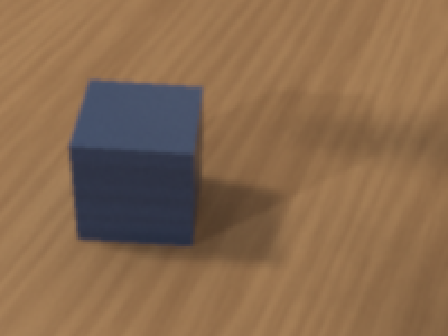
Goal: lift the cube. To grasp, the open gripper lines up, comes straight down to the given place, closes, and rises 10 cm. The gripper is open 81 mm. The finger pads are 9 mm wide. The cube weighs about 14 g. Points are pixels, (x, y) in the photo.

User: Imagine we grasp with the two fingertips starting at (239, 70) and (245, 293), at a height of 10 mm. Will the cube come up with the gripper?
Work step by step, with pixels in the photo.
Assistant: Way in: clear.
Between the pads: nothing. They close 5 mm to the side of it.
Answer: No.
